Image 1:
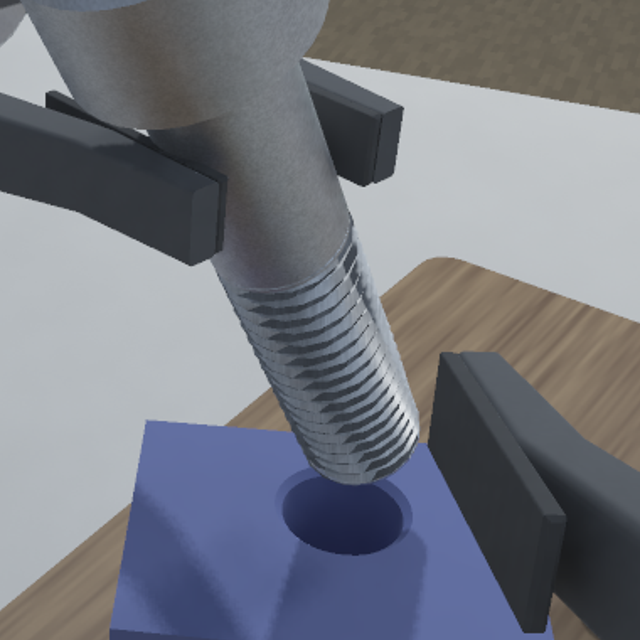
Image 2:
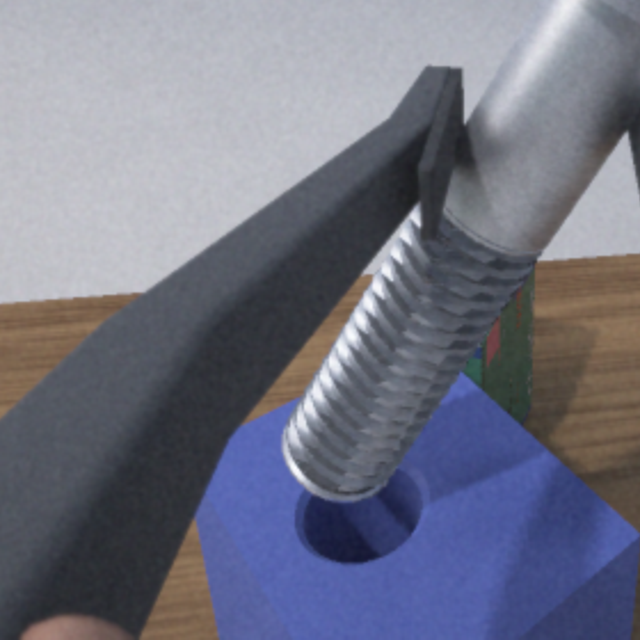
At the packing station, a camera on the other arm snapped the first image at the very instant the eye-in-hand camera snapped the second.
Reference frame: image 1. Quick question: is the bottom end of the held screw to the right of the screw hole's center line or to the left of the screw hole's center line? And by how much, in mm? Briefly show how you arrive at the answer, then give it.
Tip at (361, 435), screw hole at (343, 508)
Gap along the axis ≈ 13.2 mm
Pushed straight in, it lands at (352, 496)
Its miss has a component of 7.2 px to the right
Scale that way ≈ 5.97 px/mm
Offset = 7.2 / 5.97 = 1.2 mm
Answer: Right, 1.2 mm
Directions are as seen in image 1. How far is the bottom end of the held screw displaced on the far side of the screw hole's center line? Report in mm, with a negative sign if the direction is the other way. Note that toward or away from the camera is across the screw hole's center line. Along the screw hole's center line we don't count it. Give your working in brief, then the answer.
Image 1: tip at (361, 435), screw hole at (343, 508)
Image 2: tip at (336, 452), screw hole at (363, 504)
Let g be the gap along the axis, d the offset away from image 1's camera, and s the offset to the right in image 1
s ≈ 1.2 mm
In image 1 it looks 12.3 mm out along the axis: 0.76 g + 0.65 d = 12.3
In image 2 it looks -3.6 mm across the axis (right is positive): -0.94 d - 0.33 s = -3.6
Solving: g = 13.3 mm, d = 3.4 mm
Answer: 3.4
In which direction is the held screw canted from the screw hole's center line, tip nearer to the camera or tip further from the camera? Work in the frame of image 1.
Further
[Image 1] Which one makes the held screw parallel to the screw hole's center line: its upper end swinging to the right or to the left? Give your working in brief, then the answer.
Tip at (361, 435)
50 mm back along its center line: (286, 253)
If it were straight, that would be at (404, 160)
The difference has a component of 99.7 px to the left
At about 7.27 px/mm, that's 99.7 / 7.27 = 13.7 mm
Its upper end leans asin(13.7 / 50) = 16° that way, so its tip points to the right
Answer: Right
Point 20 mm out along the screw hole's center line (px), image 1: (357, 414)
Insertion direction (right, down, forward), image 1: [0.00, 0.81, 0.59]
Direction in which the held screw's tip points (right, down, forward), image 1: [0.36, 0.52, 0.77]
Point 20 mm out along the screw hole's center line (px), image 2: (355, 417)
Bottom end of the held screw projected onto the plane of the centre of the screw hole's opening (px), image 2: (341, 509)
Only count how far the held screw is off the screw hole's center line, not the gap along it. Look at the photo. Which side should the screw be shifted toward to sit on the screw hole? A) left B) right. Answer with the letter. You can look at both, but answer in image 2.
B
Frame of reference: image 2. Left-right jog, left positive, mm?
-3.6 mm
